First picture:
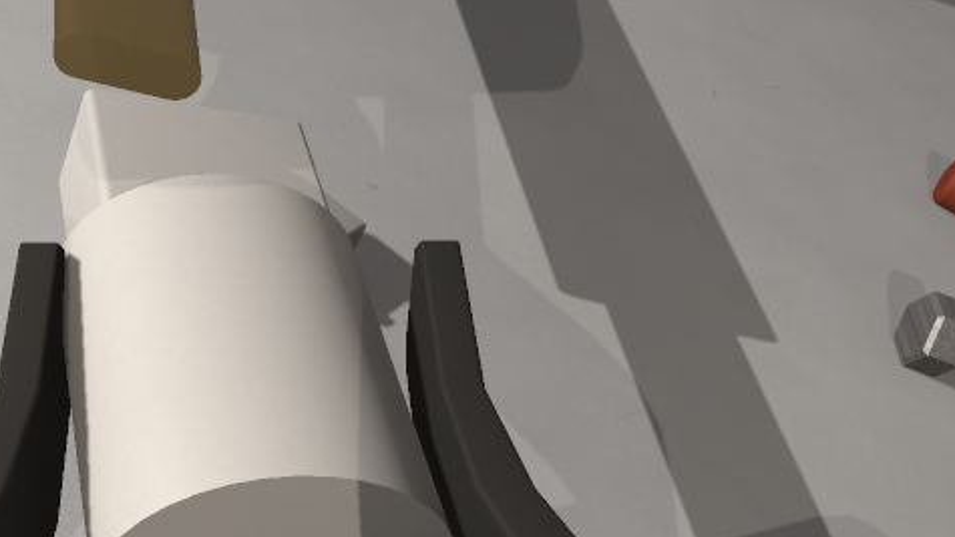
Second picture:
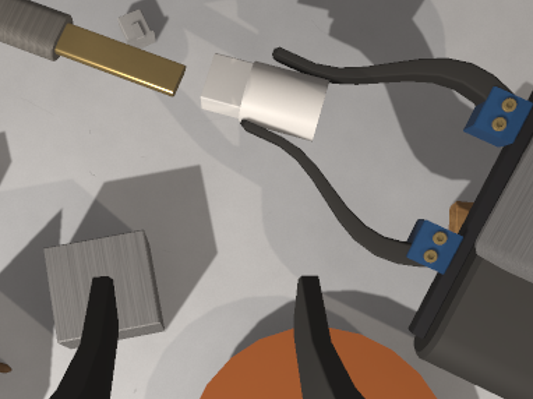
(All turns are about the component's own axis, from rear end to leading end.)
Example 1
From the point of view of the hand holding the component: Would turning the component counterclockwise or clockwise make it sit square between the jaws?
counterclockwise

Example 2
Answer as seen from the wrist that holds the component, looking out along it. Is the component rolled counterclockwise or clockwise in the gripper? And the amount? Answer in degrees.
clockwise, 18°
